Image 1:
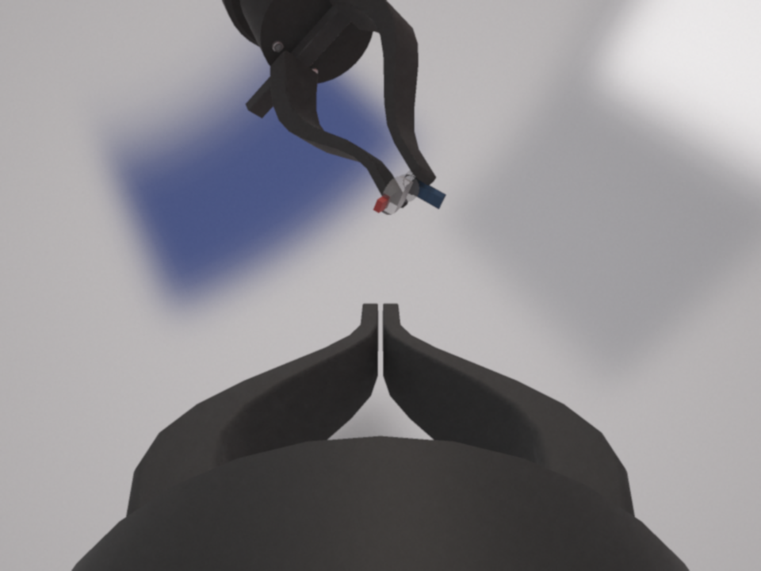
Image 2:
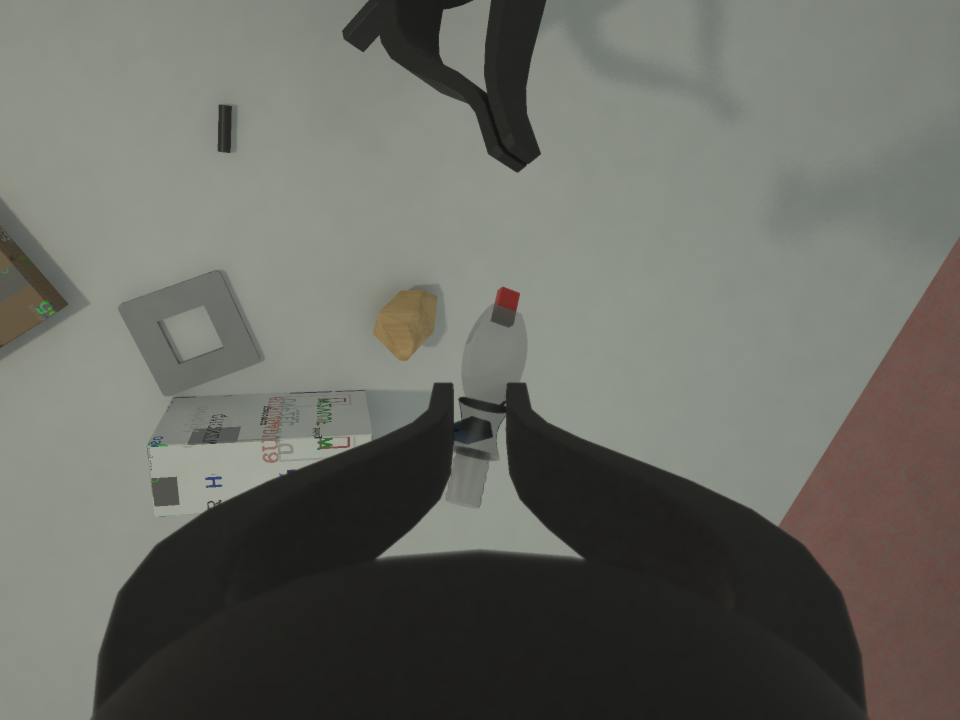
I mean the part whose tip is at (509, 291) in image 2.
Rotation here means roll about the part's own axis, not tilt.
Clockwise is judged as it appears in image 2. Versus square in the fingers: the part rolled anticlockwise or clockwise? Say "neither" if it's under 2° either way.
Clockwise
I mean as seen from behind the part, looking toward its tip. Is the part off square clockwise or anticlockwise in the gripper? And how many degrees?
Clockwise, 23°
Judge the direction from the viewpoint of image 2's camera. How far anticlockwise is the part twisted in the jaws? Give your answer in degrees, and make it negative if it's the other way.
-23
